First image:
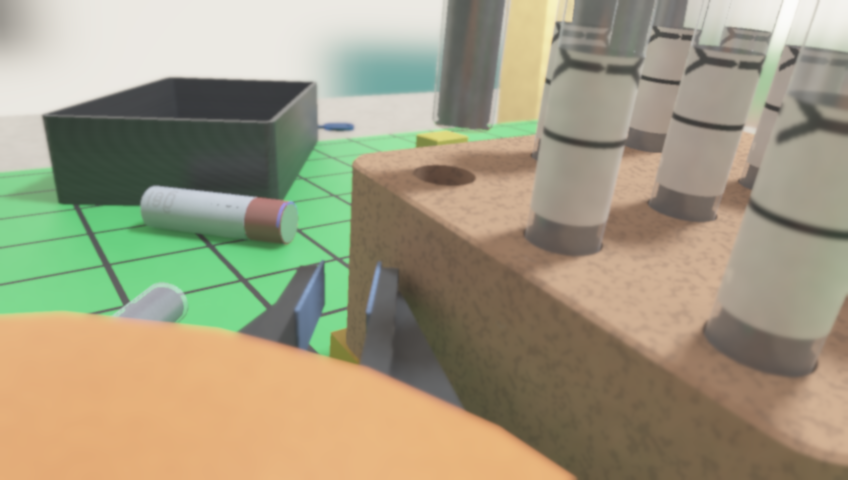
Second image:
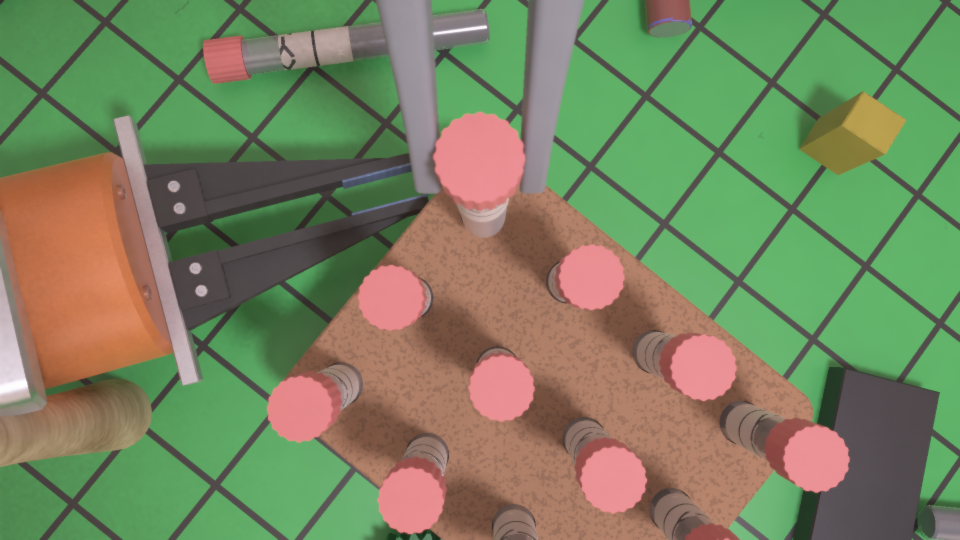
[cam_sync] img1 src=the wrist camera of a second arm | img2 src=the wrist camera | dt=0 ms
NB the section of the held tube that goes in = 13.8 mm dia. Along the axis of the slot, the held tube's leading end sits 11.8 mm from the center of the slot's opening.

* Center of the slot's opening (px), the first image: x=444, y=174
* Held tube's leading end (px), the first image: x=462, y=125
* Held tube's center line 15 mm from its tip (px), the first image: x=470, y=56
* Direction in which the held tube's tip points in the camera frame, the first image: [-0.08, 0.90, 0.43]
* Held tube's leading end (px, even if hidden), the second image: x=483, y=216
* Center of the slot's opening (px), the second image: x=481, y=211
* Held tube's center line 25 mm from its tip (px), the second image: x=483, y=208
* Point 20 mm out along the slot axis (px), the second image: x=481, y=205
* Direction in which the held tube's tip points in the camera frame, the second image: [0.01, 0.03, 1.00]
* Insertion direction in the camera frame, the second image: [0.00, 0.03, 1.00]
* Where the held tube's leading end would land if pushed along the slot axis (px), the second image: x=483, y=220
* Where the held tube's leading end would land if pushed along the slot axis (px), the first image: x=456, y=175
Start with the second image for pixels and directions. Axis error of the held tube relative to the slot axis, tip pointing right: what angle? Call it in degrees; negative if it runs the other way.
0
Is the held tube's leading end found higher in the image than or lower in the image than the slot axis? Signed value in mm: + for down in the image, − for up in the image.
2.7
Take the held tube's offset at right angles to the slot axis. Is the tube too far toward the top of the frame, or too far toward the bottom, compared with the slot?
Too far toward the bottom
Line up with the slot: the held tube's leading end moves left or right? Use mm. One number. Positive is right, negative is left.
-0.7
